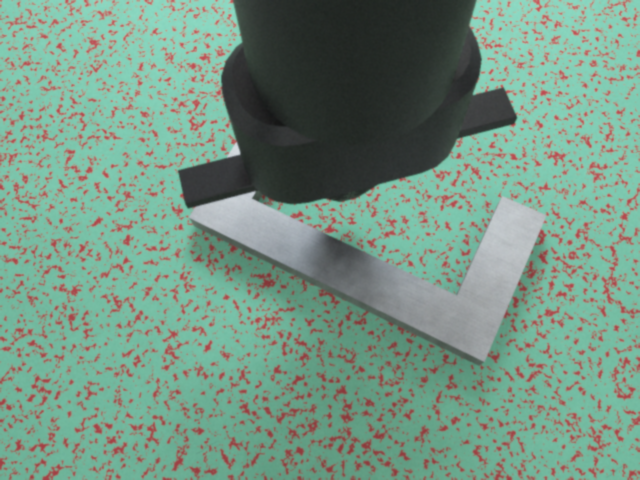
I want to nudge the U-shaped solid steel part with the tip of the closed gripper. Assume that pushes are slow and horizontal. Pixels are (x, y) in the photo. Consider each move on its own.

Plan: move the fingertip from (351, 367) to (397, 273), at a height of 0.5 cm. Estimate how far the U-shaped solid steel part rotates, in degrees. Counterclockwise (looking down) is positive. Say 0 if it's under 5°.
16

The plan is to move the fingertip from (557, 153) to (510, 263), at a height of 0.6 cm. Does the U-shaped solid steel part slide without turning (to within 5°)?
No.

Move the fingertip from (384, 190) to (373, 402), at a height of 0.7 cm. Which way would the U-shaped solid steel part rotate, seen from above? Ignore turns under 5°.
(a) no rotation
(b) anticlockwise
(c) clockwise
c

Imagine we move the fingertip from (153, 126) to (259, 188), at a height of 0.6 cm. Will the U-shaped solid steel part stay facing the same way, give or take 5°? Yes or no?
Yes

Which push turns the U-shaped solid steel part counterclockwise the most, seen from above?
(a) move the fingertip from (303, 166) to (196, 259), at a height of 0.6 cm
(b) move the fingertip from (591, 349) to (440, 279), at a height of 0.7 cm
(a)

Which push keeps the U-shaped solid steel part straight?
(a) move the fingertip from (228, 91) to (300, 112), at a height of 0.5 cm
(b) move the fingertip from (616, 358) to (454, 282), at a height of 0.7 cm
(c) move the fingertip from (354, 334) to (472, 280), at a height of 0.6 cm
(b)

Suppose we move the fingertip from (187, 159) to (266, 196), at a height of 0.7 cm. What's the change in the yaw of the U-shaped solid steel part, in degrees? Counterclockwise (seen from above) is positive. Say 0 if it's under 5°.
0

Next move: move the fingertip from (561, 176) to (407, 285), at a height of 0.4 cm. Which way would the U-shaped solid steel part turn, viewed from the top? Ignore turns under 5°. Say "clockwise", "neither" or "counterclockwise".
clockwise

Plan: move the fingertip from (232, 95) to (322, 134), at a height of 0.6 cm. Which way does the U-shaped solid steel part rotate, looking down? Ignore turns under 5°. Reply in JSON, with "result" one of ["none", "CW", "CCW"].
{"result": "CW"}
